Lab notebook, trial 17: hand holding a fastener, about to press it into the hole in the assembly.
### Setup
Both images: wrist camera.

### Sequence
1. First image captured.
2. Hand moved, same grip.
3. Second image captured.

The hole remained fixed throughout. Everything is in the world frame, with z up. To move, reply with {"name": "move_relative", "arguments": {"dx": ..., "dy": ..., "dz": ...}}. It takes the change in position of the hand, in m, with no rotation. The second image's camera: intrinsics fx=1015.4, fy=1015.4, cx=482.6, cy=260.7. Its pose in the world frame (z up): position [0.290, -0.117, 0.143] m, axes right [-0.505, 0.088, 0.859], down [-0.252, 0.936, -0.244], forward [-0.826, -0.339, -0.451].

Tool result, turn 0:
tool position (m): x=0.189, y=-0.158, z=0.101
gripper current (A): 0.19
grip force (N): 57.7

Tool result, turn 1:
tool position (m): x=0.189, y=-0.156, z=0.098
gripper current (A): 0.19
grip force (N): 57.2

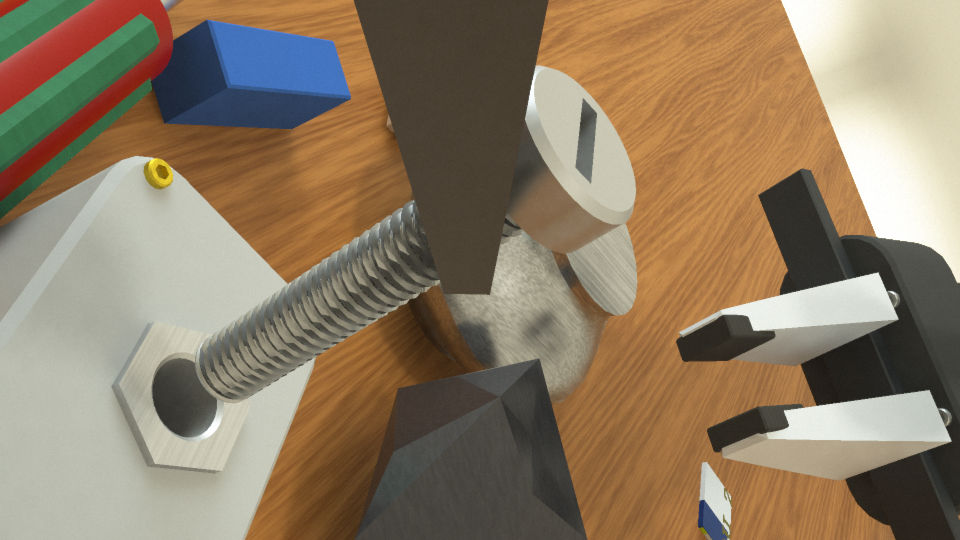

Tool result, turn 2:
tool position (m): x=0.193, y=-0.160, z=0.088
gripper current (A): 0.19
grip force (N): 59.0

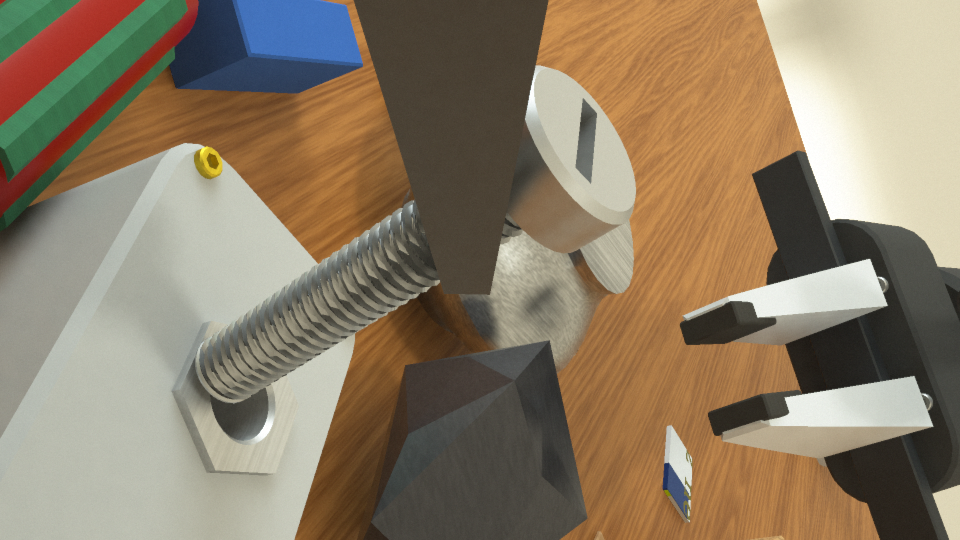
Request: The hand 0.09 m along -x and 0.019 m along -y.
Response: {"name": "move_relative", "arguments": {"dx": -0.090, "dy": -0.019, "dz": 0.000}}

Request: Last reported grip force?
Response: 59.0 N
